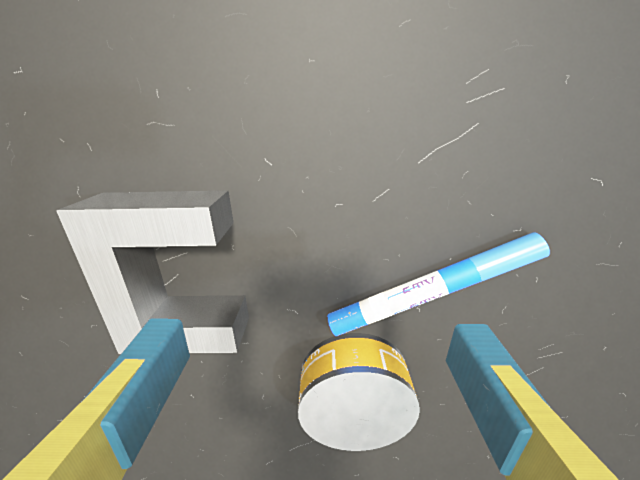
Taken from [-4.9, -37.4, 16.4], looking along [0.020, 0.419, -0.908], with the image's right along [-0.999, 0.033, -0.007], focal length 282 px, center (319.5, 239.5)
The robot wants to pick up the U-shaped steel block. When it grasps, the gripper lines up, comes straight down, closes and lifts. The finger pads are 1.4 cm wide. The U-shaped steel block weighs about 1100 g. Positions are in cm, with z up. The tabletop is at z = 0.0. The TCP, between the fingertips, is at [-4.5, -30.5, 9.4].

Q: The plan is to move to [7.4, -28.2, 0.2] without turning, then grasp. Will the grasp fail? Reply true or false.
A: false

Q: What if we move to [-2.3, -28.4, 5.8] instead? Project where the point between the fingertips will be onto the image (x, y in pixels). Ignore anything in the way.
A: [273, 319]

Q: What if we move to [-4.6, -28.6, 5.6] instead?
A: [321, 312]

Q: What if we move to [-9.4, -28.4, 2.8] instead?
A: [406, 281]

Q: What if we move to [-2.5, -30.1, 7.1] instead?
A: [269, 308]

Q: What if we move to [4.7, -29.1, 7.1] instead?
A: [106, 330]

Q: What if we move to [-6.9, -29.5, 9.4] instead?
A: [388, 361]

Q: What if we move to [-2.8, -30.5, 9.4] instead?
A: [266, 342]
